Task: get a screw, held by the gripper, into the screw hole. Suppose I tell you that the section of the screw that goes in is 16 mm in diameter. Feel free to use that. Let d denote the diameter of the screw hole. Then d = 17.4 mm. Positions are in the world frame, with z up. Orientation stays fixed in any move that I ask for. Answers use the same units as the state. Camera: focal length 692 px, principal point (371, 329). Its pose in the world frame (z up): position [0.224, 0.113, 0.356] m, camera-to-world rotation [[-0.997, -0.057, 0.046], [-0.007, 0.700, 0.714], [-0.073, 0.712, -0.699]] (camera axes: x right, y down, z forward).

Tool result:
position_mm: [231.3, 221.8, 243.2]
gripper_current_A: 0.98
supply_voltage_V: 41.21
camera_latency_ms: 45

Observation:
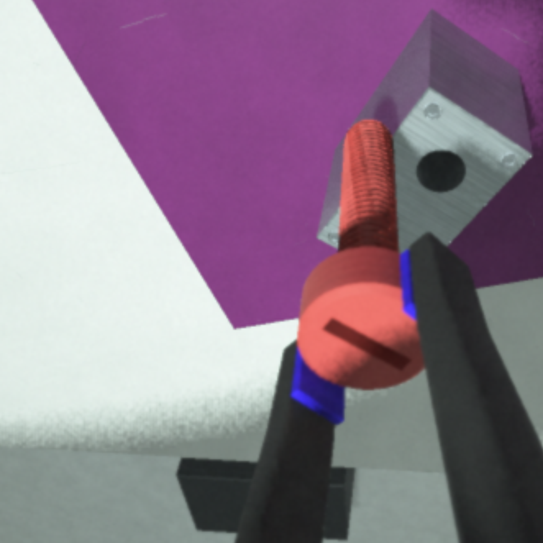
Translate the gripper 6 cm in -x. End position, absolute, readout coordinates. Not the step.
[171.3, 221.8, 243.2]
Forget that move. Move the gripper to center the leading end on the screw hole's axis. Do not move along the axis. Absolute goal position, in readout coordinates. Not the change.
[206.9, 239.4, 243.2]
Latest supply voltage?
41.21 V
